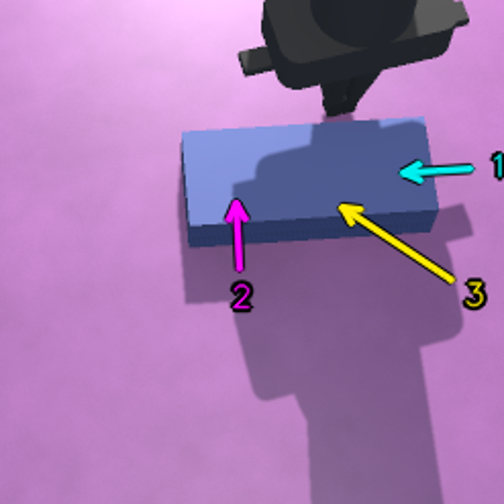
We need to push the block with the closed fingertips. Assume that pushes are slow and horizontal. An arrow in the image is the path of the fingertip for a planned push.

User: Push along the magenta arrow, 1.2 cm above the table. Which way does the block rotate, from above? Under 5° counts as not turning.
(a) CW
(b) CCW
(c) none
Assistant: a

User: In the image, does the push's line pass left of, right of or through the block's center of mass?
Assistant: Left of it

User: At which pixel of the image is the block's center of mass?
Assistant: (306, 182)

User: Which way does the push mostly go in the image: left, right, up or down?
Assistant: up

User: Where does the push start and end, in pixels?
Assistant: From (239, 268) to (236, 203)
